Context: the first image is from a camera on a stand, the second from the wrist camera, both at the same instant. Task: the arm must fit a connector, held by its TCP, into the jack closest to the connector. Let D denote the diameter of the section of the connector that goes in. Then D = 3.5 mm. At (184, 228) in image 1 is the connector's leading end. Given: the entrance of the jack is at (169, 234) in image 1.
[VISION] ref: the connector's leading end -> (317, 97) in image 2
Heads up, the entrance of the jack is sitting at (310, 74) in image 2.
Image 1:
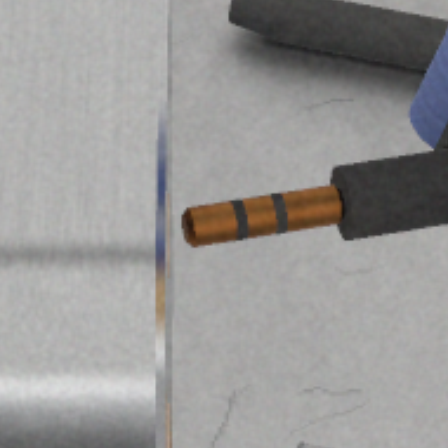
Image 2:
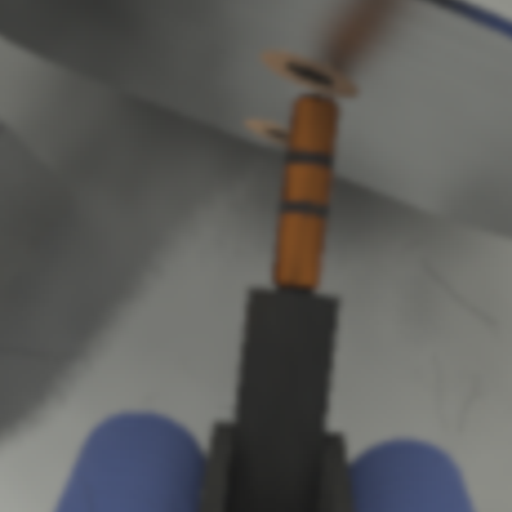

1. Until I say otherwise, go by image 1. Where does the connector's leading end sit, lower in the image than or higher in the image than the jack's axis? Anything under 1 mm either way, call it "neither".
neither
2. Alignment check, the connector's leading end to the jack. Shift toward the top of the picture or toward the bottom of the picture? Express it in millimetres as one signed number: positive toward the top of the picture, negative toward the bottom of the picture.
-1
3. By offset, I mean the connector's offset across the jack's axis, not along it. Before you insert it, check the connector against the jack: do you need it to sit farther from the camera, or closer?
Closer
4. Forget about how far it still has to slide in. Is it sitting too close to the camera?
No
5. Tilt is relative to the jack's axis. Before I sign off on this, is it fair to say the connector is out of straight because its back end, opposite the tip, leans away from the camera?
Yes
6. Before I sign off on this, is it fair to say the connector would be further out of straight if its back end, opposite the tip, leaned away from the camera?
Yes
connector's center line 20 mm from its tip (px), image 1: (407, 193)
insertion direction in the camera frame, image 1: [-1.00, 0.00, 0.00]
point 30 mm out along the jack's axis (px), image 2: (157, 472)
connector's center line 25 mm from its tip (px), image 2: (277, 448)
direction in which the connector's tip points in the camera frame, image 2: [0.11, -0.99, 0.06]
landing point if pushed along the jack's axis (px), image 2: (324, 81)
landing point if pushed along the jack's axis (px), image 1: (169, 228)
